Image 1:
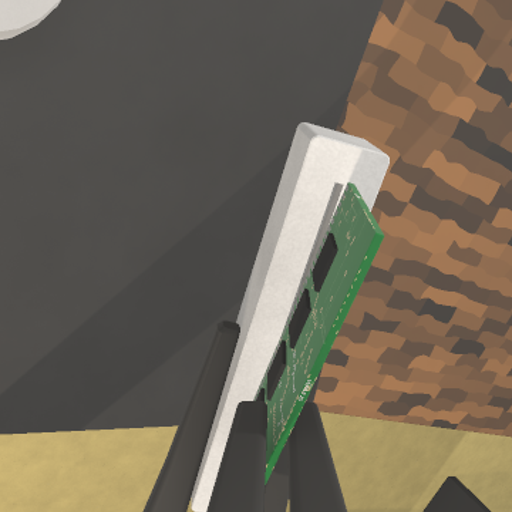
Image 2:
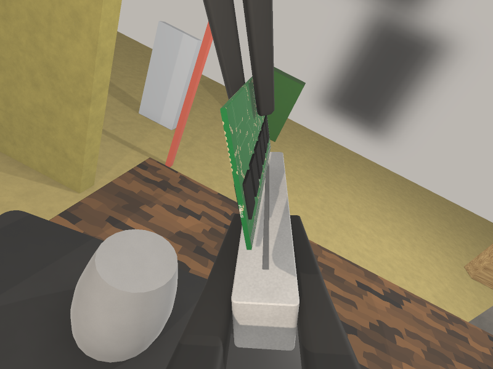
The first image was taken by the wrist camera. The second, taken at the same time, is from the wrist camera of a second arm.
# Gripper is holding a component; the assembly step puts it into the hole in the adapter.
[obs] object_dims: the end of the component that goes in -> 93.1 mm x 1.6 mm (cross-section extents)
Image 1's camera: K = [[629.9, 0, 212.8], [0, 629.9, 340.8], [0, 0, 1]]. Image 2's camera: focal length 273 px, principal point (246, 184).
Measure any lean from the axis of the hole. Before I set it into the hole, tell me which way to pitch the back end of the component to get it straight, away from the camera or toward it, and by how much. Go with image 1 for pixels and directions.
Away from the camera by 4°
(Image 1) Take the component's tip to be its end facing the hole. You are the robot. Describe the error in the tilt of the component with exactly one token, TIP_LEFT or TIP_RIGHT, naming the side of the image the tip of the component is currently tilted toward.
TIP_RIGHT
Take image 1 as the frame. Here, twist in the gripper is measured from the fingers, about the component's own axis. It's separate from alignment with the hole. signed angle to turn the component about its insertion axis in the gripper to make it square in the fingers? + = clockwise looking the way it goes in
-21°
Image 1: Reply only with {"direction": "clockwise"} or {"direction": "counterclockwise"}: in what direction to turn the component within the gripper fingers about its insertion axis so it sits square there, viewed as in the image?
{"direction": "counterclockwise"}
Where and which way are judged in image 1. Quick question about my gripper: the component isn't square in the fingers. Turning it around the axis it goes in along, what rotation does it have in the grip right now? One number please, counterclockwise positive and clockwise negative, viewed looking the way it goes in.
-21°
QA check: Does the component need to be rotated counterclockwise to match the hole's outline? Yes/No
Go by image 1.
Yes
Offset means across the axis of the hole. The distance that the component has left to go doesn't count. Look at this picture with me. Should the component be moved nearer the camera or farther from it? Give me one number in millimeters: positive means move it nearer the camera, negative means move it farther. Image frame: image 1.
-2.9 mm
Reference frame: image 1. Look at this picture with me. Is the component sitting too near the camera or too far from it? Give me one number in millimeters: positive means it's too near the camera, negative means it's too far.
+2.9 mm
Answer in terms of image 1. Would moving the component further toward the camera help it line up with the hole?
No
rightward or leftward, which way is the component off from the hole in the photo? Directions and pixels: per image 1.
leftward
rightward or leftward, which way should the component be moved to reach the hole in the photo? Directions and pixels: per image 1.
rightward
